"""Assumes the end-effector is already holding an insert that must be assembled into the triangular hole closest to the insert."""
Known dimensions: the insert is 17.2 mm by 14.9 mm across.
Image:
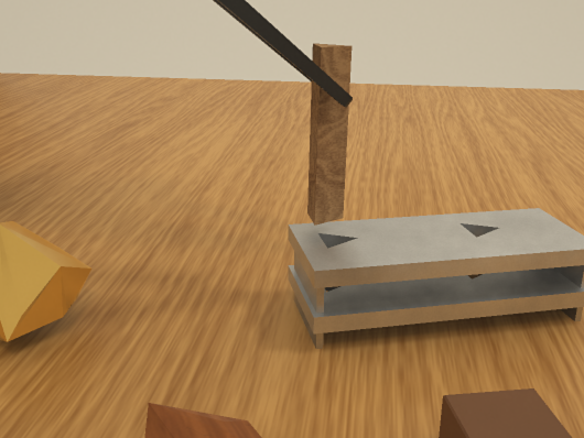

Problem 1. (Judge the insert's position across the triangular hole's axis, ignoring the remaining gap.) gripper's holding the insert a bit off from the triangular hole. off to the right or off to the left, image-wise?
to the left
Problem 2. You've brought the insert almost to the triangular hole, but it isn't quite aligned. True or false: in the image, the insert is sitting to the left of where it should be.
True
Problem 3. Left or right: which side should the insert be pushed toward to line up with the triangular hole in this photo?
right
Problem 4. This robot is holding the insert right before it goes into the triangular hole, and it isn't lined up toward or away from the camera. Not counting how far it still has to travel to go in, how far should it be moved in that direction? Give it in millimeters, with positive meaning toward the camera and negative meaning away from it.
+12.1 mm
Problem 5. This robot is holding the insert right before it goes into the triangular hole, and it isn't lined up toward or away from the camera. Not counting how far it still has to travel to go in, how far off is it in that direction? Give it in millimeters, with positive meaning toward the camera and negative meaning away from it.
-12.1 mm
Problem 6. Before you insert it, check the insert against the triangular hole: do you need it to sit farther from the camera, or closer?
Closer
